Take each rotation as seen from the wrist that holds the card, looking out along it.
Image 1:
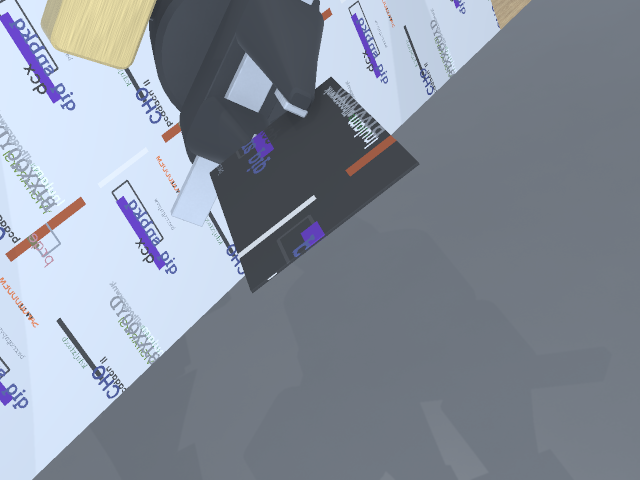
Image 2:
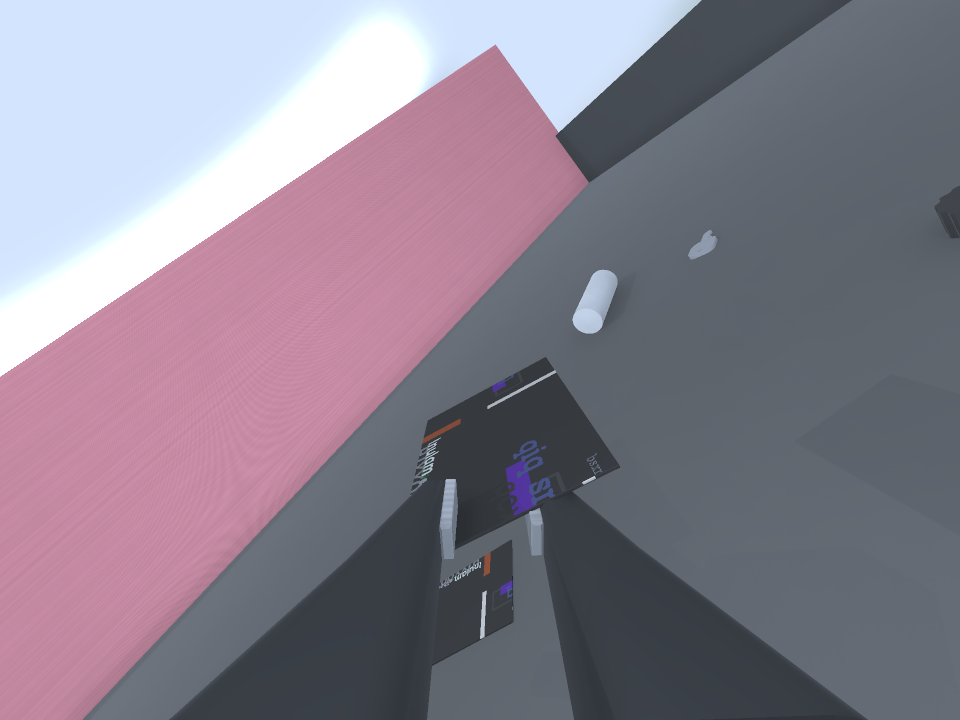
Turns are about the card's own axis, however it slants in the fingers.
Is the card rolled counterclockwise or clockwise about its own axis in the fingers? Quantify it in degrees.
Counterclockwise, 27°

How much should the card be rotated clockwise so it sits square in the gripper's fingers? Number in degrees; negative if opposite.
27
